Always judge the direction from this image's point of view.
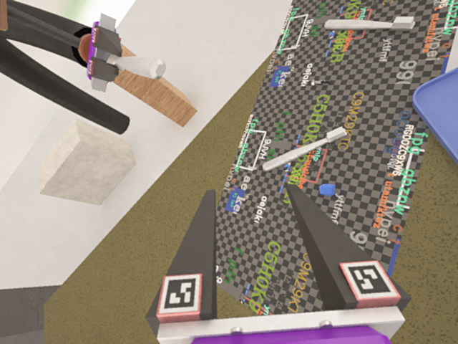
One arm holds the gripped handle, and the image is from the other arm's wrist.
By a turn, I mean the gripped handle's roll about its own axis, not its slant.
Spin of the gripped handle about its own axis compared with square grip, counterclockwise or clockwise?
Clockwise
